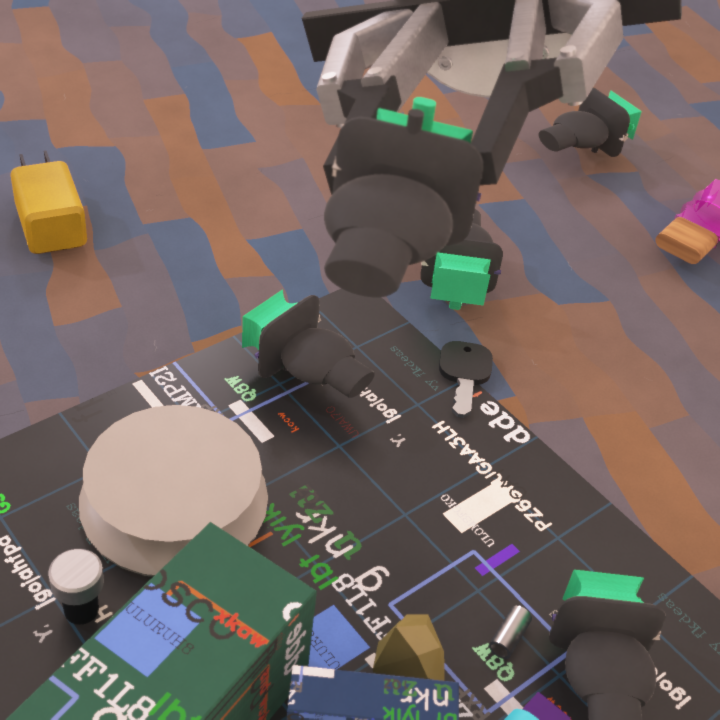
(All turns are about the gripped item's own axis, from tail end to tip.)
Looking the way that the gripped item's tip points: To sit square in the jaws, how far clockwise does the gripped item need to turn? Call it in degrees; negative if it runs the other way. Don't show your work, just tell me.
20
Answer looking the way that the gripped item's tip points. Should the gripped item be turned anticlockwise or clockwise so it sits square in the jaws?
clockwise
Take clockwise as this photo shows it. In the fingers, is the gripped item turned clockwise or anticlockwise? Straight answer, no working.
clockwise
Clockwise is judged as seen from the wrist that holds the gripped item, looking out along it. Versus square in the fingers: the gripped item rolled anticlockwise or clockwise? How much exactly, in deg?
anticlockwise, 20°
